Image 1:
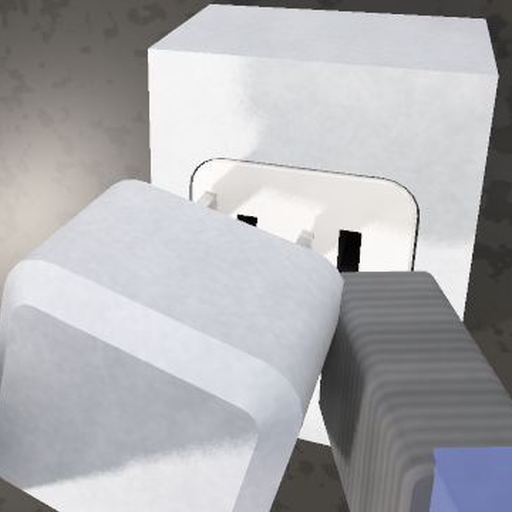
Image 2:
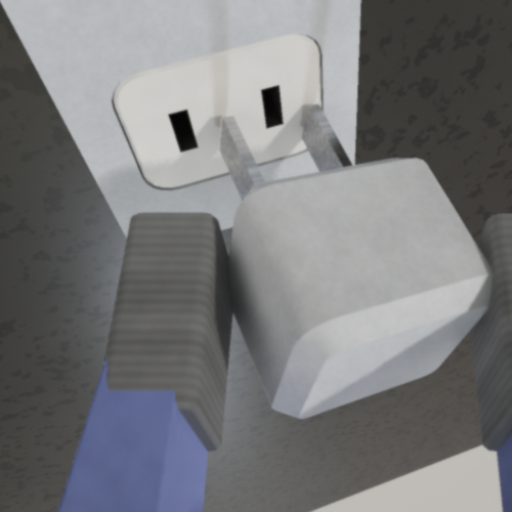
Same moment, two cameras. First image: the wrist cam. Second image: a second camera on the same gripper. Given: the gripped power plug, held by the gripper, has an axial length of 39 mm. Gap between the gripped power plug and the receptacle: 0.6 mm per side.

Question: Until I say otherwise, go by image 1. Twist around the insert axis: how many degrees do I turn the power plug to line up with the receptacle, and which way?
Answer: 13.2°, counterclockwise
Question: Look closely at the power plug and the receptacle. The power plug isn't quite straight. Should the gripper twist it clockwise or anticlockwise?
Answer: anticlockwise
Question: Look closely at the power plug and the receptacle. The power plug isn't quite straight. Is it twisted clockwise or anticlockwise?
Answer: clockwise
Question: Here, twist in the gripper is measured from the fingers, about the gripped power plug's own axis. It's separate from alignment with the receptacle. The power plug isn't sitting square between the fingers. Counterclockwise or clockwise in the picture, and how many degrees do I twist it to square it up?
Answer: Counterclockwise, 14.2°
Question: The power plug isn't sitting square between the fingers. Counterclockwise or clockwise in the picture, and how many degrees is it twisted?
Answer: Clockwise, 14.2°
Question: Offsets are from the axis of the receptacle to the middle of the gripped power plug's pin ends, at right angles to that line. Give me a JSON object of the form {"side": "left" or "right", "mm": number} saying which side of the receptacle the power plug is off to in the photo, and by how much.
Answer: {"side": "left", "mm": 6}
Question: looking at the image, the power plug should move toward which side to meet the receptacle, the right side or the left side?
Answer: the right side
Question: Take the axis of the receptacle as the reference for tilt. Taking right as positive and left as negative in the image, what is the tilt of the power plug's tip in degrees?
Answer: 4.0°
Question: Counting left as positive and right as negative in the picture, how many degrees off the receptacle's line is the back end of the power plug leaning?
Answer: 4.0°
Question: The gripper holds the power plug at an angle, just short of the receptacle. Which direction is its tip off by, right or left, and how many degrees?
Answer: Right, 4.0 degrees
